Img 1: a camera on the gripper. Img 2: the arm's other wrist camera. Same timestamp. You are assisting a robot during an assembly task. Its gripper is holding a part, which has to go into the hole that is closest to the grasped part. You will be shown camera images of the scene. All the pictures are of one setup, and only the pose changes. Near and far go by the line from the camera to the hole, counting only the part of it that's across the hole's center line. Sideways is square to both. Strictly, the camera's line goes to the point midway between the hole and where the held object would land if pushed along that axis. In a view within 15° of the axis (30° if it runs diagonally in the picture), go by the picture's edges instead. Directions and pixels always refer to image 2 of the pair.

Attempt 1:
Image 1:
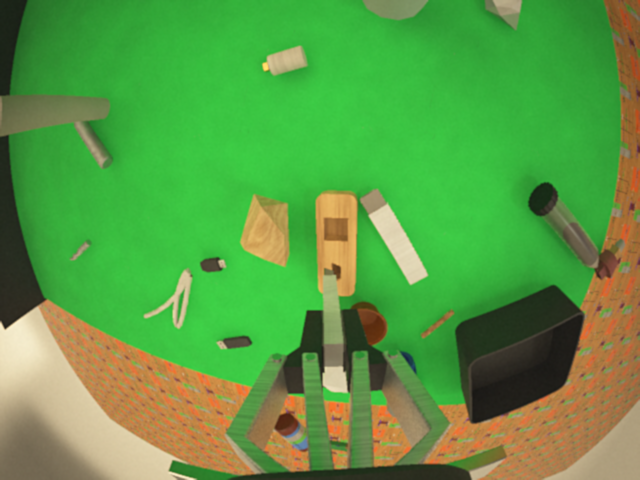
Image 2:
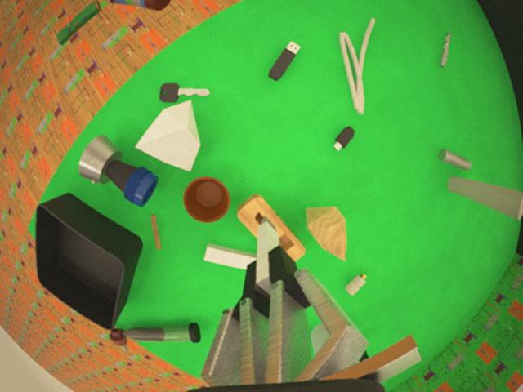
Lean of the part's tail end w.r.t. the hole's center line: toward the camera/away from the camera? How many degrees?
Away, 3°
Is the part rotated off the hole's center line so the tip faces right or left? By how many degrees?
Right, 9°

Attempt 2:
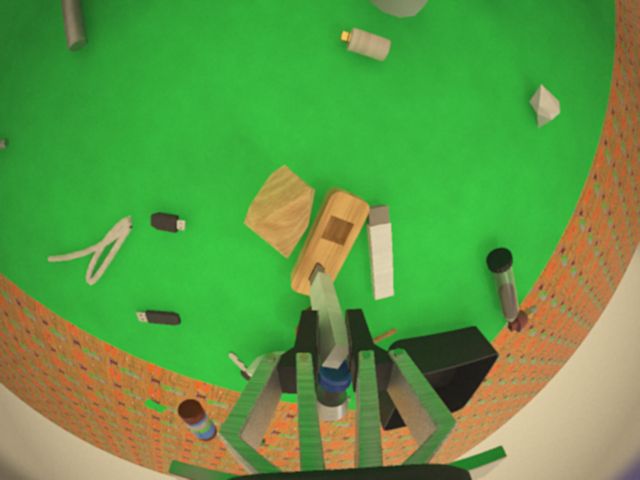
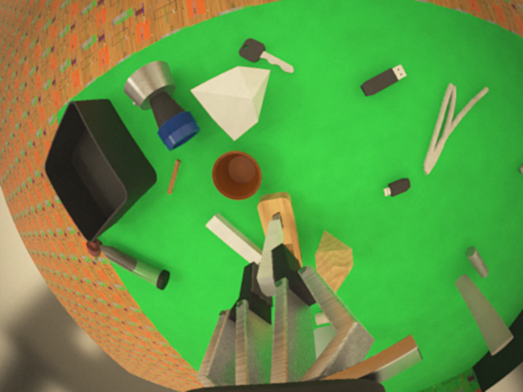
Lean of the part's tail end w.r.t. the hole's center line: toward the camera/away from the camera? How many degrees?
0°
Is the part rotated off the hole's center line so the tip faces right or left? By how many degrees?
0°

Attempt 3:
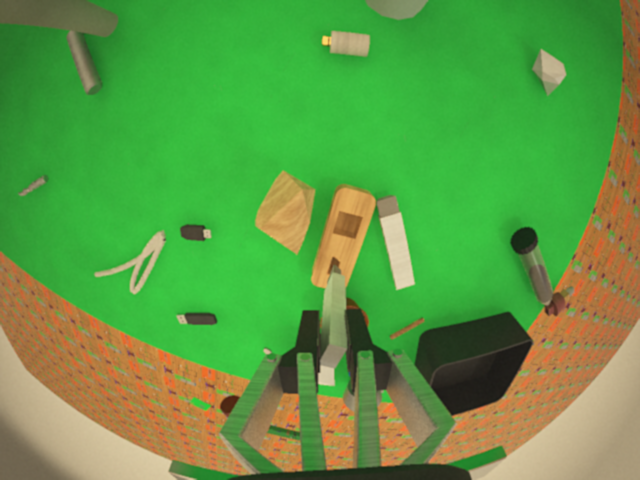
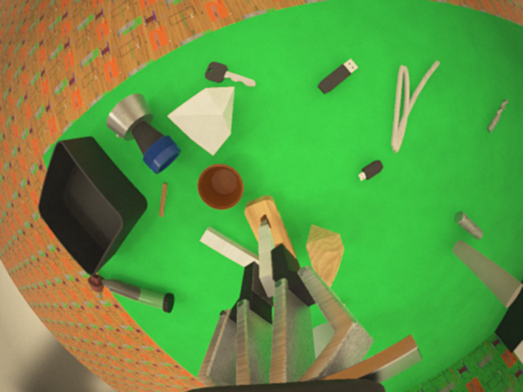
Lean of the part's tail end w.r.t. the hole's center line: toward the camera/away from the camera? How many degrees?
Toward, 1°
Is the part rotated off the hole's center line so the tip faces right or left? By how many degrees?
Left, 3°

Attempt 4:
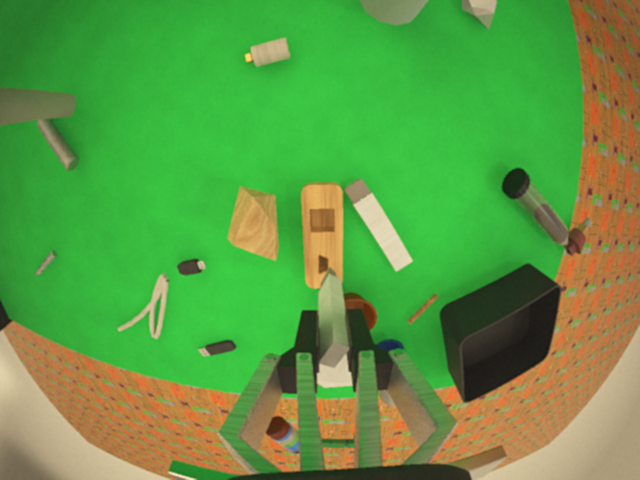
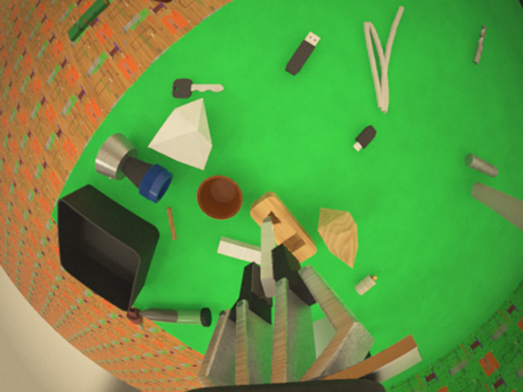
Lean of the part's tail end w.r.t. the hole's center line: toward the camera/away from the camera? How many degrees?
0°
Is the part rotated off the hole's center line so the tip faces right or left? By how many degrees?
0°

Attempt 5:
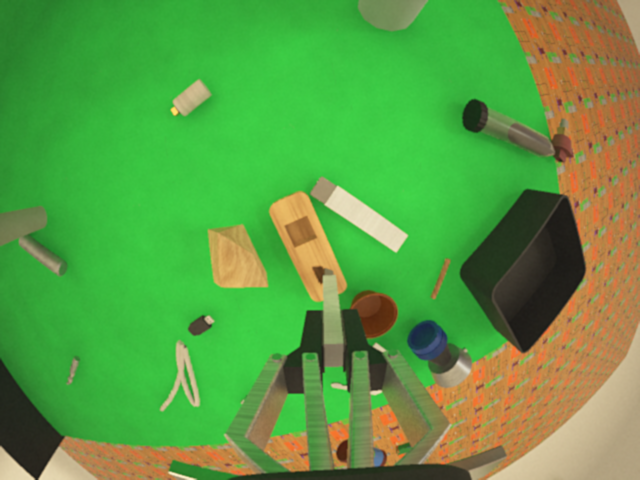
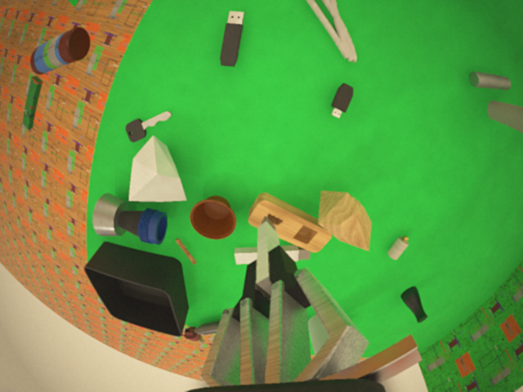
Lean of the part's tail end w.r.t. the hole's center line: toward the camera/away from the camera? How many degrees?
Toward, 7°
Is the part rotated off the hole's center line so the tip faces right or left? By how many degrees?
Left, 1°
